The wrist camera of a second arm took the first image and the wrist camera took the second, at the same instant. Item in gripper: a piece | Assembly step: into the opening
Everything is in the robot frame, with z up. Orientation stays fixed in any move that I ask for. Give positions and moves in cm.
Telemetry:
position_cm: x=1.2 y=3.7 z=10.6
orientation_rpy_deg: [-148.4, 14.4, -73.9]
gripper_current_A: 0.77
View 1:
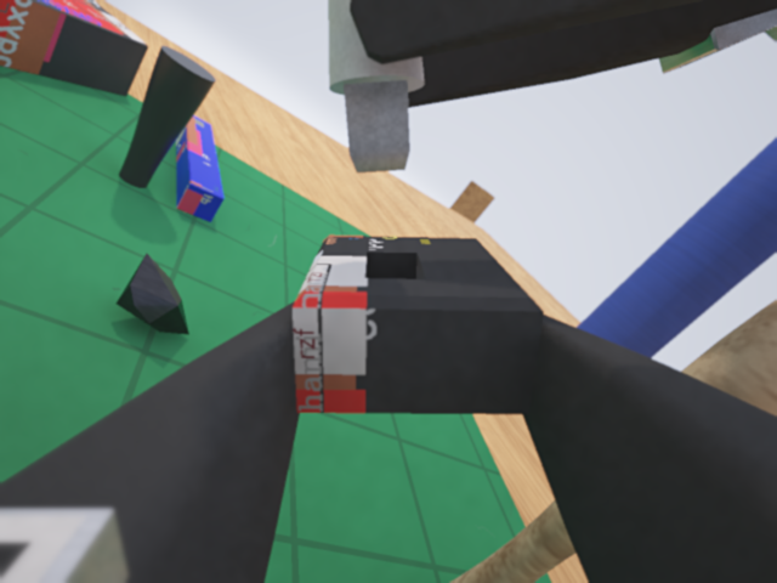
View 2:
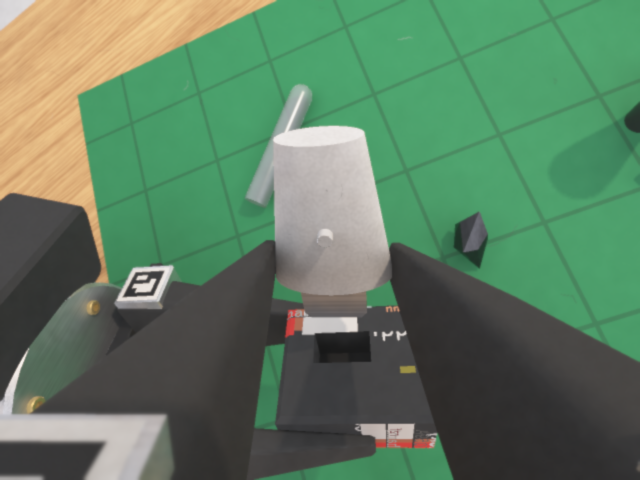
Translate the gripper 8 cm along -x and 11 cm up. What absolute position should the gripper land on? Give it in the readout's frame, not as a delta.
x=-6.8 y=3.7 z=21.6
